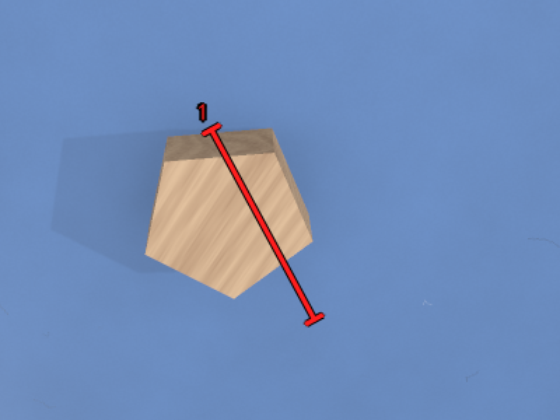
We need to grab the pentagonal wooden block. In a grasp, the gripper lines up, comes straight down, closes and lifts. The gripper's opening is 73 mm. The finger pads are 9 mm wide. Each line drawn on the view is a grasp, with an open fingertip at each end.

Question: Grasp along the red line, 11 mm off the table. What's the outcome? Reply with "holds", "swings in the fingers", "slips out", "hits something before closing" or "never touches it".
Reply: holds
